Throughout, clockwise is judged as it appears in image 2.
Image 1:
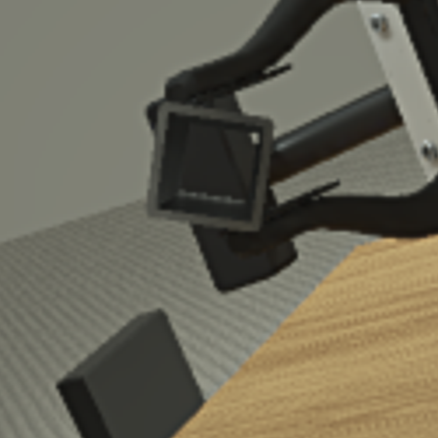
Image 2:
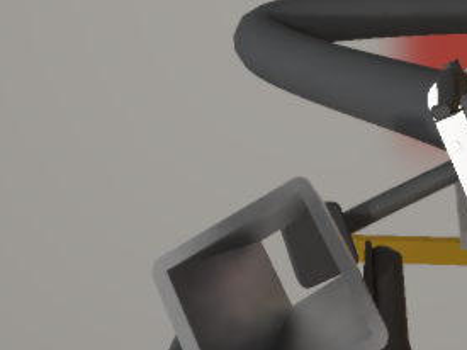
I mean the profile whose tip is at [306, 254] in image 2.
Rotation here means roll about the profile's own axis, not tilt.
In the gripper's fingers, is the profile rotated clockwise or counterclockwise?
counterclockwise
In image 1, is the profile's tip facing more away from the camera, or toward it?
toward
